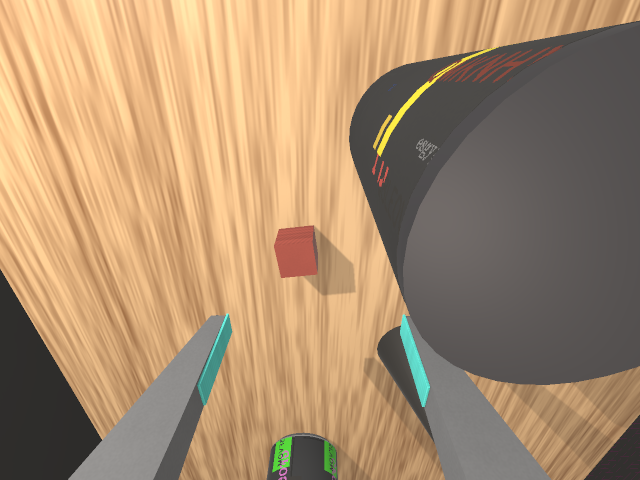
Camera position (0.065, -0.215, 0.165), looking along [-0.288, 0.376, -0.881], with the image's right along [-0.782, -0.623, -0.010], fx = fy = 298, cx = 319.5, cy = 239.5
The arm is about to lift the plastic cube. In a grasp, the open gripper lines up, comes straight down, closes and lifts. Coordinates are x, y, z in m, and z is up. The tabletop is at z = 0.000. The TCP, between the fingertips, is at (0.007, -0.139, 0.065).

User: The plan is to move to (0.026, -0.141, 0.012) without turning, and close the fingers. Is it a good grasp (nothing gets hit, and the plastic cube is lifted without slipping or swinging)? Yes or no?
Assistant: Yes

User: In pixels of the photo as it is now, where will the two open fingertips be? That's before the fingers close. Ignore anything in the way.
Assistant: (229, 239) and (360, 239)

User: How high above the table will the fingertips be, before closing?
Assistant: 0.012 m

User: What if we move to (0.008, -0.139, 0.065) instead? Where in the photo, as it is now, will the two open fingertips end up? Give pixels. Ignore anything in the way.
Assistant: (228, 320) and (398, 321)

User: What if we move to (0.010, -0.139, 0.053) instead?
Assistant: (231, 301) and (390, 301)

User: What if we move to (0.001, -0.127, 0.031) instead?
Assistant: (245, 296) and (379, 297)

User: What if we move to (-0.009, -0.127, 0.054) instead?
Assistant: (253, 334) and (402, 334)
